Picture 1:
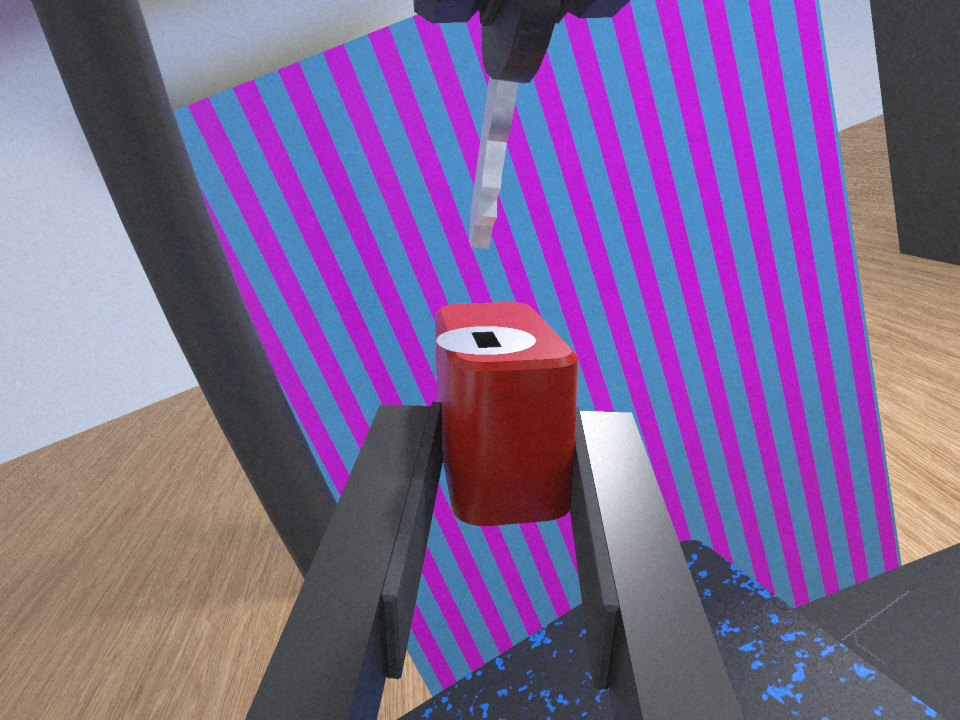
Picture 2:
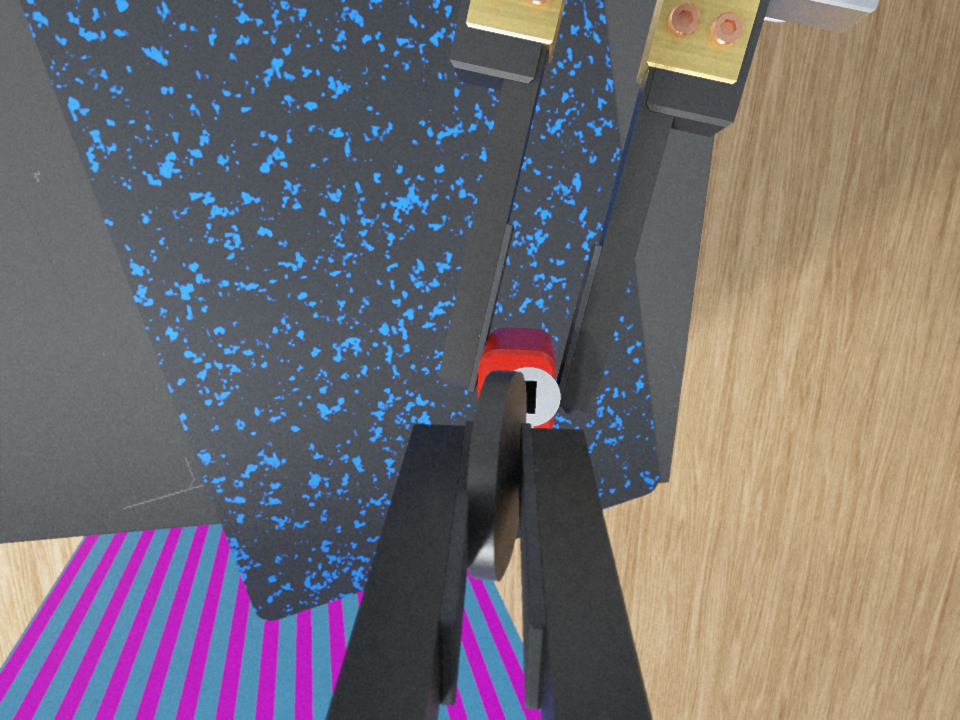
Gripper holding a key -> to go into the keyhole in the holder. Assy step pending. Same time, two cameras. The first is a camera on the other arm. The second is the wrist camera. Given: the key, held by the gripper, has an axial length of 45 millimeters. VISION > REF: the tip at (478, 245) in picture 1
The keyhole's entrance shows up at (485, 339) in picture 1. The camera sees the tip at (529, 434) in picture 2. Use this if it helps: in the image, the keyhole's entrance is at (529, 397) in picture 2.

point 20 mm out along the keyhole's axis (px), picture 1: (486, 170)
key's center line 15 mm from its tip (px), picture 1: (497, 117)
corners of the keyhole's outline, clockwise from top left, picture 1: (471, 332), (492, 331), (502, 347), (478, 348)
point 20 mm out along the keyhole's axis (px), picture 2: (527, 436)
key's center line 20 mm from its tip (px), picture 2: (513, 454)
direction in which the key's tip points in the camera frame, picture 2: [0.20, -0.02, 0.98]
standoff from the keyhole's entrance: 11.1 mm
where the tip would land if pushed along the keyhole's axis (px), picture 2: (530, 413)
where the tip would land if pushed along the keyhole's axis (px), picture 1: (479, 332)

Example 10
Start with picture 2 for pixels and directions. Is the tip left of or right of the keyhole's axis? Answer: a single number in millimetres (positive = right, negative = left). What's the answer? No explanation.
0.4

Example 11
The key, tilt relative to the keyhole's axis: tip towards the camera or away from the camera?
away

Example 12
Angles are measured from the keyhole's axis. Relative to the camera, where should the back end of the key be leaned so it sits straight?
Away from the camera

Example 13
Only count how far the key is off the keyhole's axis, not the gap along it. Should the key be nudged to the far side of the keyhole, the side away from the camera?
No

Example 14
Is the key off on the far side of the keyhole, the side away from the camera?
Yes

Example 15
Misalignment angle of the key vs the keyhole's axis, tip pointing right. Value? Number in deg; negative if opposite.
6.4

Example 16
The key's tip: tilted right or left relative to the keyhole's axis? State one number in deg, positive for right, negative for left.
6.4
